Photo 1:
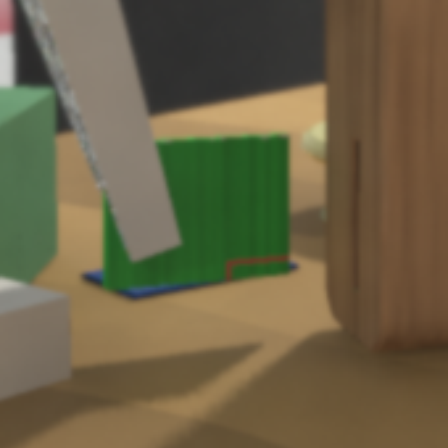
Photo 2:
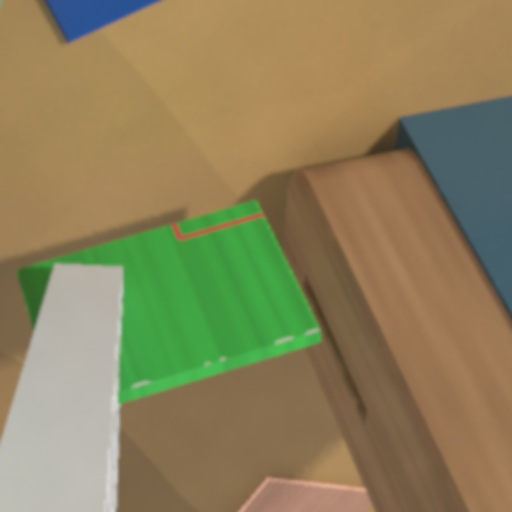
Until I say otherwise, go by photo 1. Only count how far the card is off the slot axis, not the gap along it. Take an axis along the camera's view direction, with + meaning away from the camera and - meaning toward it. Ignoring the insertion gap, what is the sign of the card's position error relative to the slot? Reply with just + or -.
+
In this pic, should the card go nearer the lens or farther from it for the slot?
Nearer
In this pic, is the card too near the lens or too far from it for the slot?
Too far
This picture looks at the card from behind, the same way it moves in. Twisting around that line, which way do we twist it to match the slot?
Clockwise.
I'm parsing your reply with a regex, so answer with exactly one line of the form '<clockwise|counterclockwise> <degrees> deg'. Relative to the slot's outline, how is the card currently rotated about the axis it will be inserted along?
counterclockwise 3 deg
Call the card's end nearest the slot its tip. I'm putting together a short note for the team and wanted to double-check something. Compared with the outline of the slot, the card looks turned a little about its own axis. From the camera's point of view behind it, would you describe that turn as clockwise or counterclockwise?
Counterclockwise
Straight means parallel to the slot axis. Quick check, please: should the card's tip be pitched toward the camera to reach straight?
Yes
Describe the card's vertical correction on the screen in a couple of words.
Move it down
